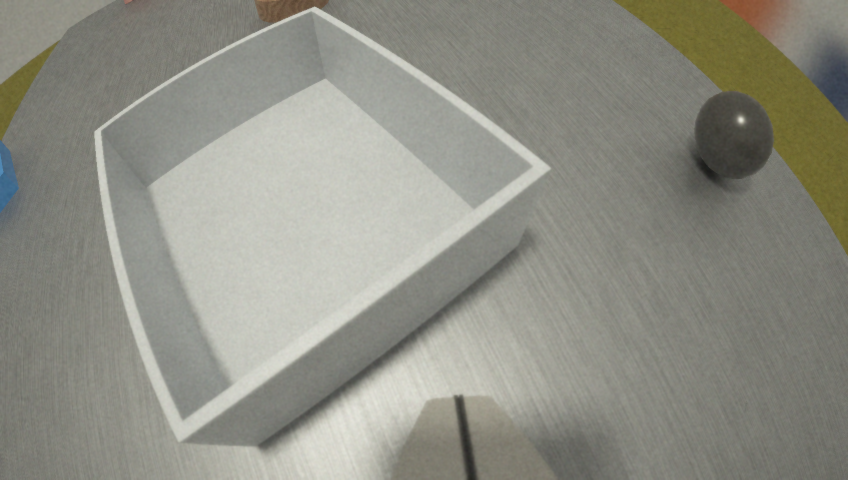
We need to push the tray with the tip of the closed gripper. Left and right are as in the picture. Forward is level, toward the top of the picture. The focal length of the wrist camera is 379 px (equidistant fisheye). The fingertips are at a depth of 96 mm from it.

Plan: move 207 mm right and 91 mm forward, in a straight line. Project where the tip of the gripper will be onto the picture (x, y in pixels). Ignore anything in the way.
[796, 182]

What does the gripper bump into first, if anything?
Nothing
